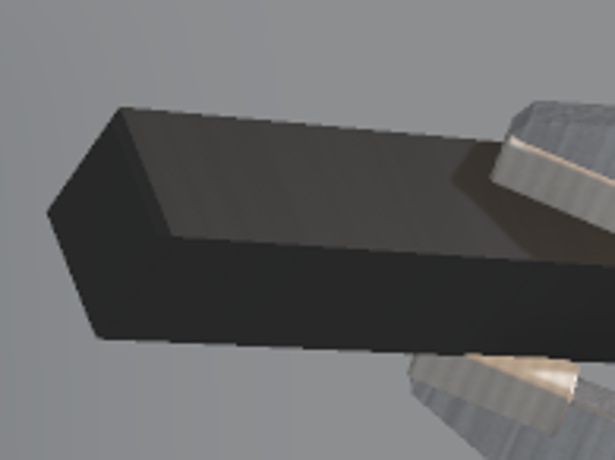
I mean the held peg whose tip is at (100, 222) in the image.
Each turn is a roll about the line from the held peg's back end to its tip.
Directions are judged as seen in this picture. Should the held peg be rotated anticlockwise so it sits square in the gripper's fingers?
Yes

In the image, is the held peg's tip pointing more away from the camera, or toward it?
Toward

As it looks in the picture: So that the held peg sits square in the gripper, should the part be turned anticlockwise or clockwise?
Anticlockwise
